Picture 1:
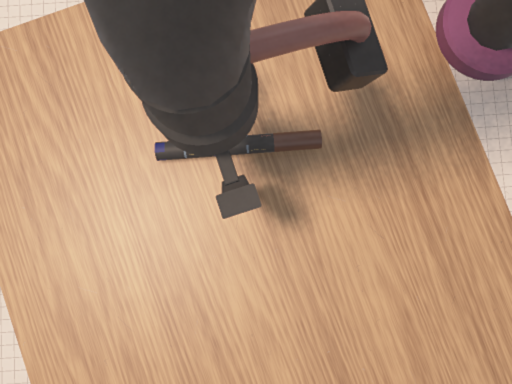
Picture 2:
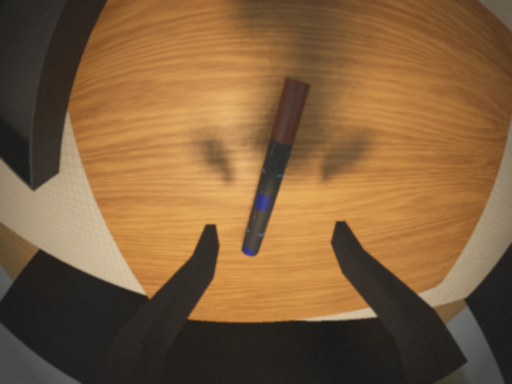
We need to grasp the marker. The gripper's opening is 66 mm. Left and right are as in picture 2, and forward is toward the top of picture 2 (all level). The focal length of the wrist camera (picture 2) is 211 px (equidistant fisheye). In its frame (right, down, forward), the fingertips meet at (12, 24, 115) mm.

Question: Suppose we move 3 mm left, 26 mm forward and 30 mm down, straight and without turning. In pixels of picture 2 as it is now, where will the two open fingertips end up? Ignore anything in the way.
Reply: (216, 171) and (321, 170)

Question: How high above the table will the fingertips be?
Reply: 23 mm

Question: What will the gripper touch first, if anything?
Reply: Nothing

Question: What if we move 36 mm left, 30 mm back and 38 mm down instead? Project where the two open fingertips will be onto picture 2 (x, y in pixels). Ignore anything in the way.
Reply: (185, 232) and (267, 232)

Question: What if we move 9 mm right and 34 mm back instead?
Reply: (236, 274) and (333, 269)
